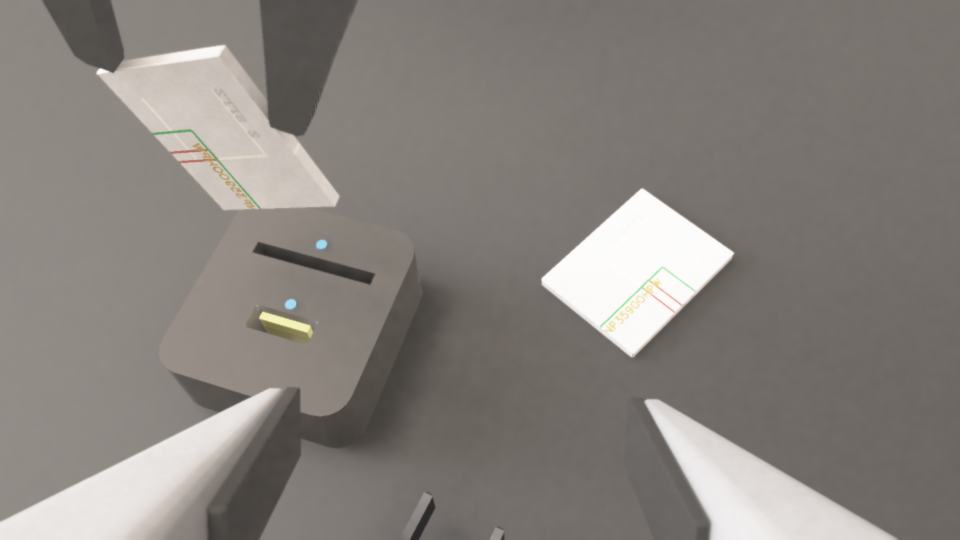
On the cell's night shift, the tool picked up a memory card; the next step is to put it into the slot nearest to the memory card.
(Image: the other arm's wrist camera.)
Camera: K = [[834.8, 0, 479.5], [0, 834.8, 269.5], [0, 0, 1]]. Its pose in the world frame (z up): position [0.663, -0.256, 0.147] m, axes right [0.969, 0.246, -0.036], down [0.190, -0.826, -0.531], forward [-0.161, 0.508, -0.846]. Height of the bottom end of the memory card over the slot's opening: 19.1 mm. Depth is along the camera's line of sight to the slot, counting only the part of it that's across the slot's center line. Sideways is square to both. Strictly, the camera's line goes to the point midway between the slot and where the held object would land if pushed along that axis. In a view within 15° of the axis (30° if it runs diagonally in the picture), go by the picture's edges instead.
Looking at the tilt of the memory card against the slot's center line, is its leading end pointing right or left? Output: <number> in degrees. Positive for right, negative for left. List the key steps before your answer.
Leading end at [280, 204]
30 mm back along its center line: [166, 69]
If it were straight, that would be at [228, 74]
The difference has a component of 57.4 px left
At about 7.3 px/mm, that's 57.4 / 7.3 = 7.9 mm
Its top leans asin(7.9 / 30) = 15° that way, so its leading end points right
=> 15

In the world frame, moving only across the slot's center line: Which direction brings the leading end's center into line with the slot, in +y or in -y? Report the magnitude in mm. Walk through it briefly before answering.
Move right ≈ 1.6 mm, along [0.79, 0.61, 0.00]
Move away from the camera ≈ -0.3 mm, along [-0.61, 0.79, 0.00]
y: 1.6 × 0.61 + -0.3 × 0.79 = 0.7 mm
=> +y, 0.7 mm

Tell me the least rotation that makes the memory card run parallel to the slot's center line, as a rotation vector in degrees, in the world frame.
[1, 20, 0]

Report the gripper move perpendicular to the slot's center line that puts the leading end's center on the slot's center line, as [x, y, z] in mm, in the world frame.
[1.4, 0.8, 0.0]

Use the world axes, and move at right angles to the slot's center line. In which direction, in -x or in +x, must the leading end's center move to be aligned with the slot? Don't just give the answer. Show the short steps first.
Move right ≈ 1.6 mm, along [0.79, 0.61, 0.00]
Move away from the camera ≈ -0.3 mm, along [-0.61, 0.79, 0.00]
x: 1.6 × 0.79 + -0.3 × -0.61 = 1.4 mm
=> +x

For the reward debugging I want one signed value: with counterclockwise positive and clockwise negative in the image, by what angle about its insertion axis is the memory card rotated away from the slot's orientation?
3°

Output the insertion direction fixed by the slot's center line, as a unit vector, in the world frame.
[0.00, 0.00, -1.00]

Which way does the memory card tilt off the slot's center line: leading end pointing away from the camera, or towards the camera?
Towards

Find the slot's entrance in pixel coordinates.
[313, 262]

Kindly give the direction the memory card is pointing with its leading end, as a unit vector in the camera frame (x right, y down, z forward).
[0.37, 0.58, 0.73]

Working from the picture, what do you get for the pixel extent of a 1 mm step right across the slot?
5.4

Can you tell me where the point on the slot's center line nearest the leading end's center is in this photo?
[289, 201]

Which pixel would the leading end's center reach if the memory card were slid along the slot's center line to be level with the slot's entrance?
[304, 264]
